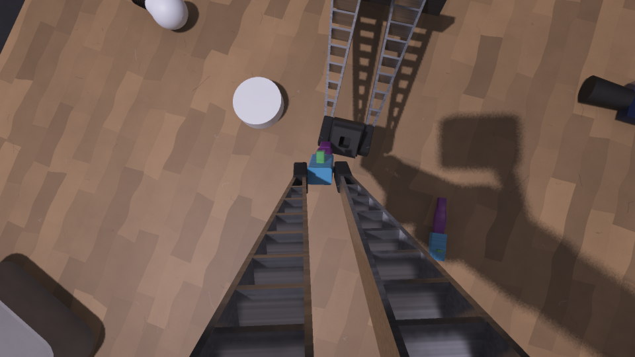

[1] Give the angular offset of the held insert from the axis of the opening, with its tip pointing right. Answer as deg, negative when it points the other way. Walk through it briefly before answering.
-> Tip at [325, 146]
30 mm back along its center line: [322, 162]
If it were straight, that would be at [320, 160]
The difference has a component of 1.8 px right
At about 1.89 px/mm, that's 1.8 / 1.89 = 1.0 mm
Its back end leans asin(1.0 / 30) = 2° that way, so its tip points left
Answer: -2
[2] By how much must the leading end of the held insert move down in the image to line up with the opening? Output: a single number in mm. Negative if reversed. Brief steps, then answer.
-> Tip at [325, 146], opening at [344, 142]
Gap along the axis ≈ 0.4 mm
Pushed straight in, it lands at [326, 146]
Its miss has a component of 4.3 px down in the image
Scale that way ≈ 1.61 px/mm
Offset = 4.3 / 1.61 = 2.7 mm
Answer: -2.7
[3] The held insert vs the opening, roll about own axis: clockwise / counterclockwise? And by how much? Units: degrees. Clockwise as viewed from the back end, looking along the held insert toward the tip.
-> 12° counterclockwise
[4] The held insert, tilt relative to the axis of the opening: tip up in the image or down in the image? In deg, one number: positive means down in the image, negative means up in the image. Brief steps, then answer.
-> Tip at [325, 146]
30 mm back along its center line: [322, 162]
If it were straight, that would be at [320, 160]
The difference has a component of 2.2 px down in the image
At about 1.82 px/mm, that's 2.2 / 1.82 = 1.2 mm
Its back end leans asin(1.2 / 30) = 2° that way, so its tip points up in the image
Answer: -2
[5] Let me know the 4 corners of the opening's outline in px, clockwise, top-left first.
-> [340, 136], [351, 138], [348, 148], [338, 146]
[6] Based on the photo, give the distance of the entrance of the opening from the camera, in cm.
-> 20.7 cm
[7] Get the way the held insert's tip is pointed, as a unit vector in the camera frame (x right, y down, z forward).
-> [0.09, -0.37, 0.92]
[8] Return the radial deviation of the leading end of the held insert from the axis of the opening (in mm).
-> 11.5
